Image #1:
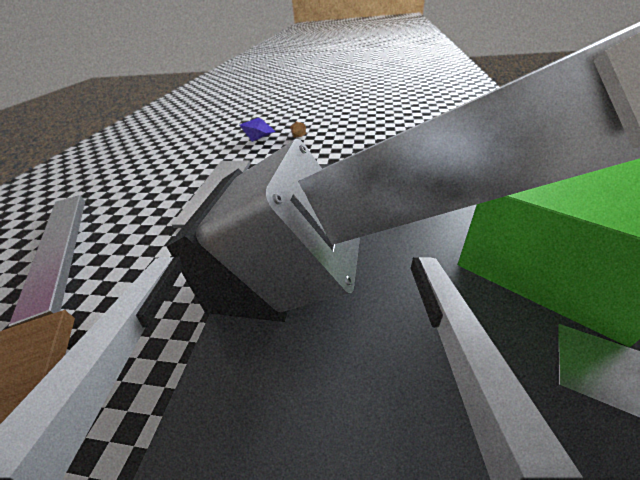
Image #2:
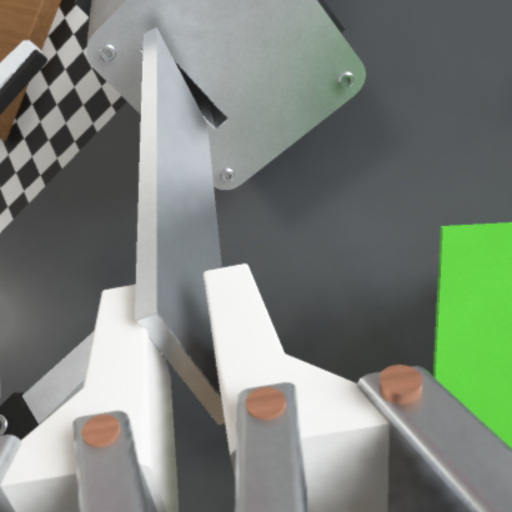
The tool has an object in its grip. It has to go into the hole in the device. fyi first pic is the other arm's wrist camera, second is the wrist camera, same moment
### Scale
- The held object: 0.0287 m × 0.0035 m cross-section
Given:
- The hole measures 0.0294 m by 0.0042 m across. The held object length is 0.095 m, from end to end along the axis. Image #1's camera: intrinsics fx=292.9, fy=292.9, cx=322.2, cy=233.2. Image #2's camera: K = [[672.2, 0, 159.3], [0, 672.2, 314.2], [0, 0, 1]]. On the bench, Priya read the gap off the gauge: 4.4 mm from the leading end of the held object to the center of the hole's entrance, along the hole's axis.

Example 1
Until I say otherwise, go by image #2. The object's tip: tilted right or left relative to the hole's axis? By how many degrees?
3° right
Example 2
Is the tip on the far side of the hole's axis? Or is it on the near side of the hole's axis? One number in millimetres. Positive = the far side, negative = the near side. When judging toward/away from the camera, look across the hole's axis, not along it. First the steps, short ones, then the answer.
Image #2: tip at (176, 80), hole at (186, 86)
Image #1: tip at (317, 212), hole at (314, 224)
Let g be the gap along the axis, d the offset away from image #2's camera, and s the offset to the right in image #2
s ≈ -2.1 mm
In image #2 it looks -1.7 mm out along the axis: 0.38 g + 0.92 d + 0.01 s = -1.7
In image #1 it looks 2.9 mm out along the axis: 0.87 g - 0.02 d + 0.5 s = 2.9
Solving: g = 4.5 mm, d = -3.7 mm
So: -3.7
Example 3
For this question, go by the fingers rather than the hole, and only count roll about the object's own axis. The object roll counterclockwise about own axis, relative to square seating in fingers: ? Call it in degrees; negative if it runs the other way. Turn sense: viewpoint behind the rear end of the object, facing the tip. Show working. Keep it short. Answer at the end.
Across its tip, its midline runs from (170, 83) to (183, 77)
Square in the fingers, that would run from (170, 82) to (183, 79)
So it's rolled about 16° counterclockwise
So: 16
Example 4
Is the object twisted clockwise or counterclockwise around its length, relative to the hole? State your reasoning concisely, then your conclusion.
Across its tip, its midline runs from (170, 83) to (183, 77)
Matched to the hole, that would run from (171, 85) to (182, 76)
So it's rolled about 15° clockwise
So: Clockwise
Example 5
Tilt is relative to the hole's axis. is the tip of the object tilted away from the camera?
no
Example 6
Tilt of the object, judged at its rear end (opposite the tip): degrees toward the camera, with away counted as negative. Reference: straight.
-4°
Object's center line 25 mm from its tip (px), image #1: (374, 191)
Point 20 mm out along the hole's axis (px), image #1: (356, 205)
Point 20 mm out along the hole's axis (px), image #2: (192, 119)
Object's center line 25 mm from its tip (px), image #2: (179, 133)
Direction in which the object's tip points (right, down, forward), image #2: [0.00, -0.72, 0.70]
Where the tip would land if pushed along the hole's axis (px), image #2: (175, 74)
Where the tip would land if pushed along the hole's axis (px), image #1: (308, 216)
